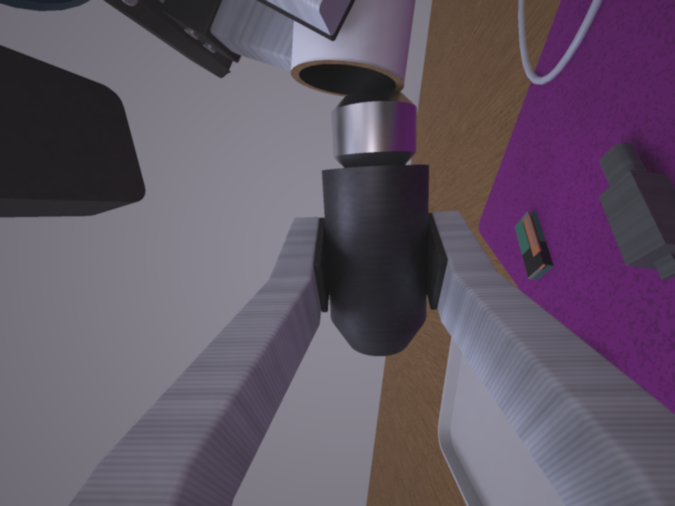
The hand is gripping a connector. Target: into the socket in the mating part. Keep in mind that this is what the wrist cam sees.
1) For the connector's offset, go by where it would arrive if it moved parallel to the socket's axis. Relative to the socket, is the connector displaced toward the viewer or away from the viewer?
Away from the viewer
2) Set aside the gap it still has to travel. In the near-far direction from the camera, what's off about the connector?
It's too far from the camera.
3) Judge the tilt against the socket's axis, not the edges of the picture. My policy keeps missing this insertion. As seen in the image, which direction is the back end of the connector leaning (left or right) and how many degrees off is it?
Right, 9 degrees
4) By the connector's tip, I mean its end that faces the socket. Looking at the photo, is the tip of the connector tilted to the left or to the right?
To the left.
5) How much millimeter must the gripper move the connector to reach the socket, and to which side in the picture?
5.3 mm to the left
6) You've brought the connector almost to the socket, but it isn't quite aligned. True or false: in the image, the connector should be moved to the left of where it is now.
True
